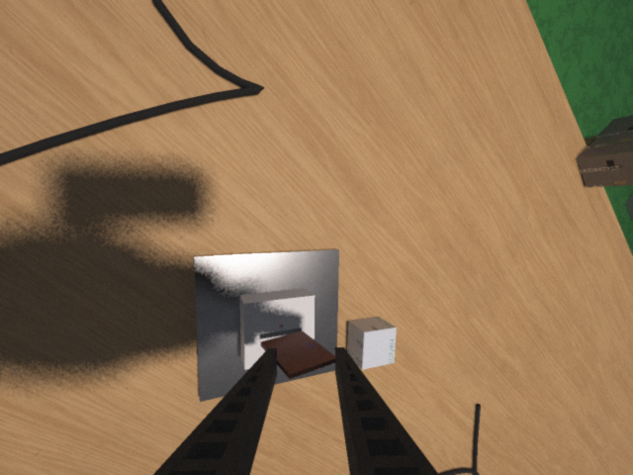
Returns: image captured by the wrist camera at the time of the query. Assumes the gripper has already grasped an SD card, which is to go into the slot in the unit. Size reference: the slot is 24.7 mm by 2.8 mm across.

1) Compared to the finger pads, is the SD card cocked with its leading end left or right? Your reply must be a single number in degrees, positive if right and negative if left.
-32
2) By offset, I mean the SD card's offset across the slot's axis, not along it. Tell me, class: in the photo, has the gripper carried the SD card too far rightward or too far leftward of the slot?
It has carried it too far leftward.
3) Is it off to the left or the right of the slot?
left
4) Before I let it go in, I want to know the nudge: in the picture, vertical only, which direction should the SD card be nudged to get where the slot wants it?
Down
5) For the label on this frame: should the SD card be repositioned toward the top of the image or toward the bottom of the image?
Bottom
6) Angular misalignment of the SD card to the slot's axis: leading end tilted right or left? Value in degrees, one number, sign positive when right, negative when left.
-10
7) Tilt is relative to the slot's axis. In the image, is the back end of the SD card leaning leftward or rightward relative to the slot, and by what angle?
Rightward, 10°
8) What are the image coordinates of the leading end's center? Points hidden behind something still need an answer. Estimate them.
(282, 337)
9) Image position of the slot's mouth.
(281, 333)
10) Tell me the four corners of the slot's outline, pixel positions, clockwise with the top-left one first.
(259, 334), (301, 327), (301, 332), (259, 339)
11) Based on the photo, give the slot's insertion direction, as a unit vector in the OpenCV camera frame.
[-0.38, -0.11, 0.92]
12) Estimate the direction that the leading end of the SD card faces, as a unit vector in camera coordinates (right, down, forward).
[-0.54, -0.12, 0.84]
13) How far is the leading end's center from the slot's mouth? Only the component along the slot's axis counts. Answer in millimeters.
13.2 mm
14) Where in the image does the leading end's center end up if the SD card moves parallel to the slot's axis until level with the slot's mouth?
(275, 327)
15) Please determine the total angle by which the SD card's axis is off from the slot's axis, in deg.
10°
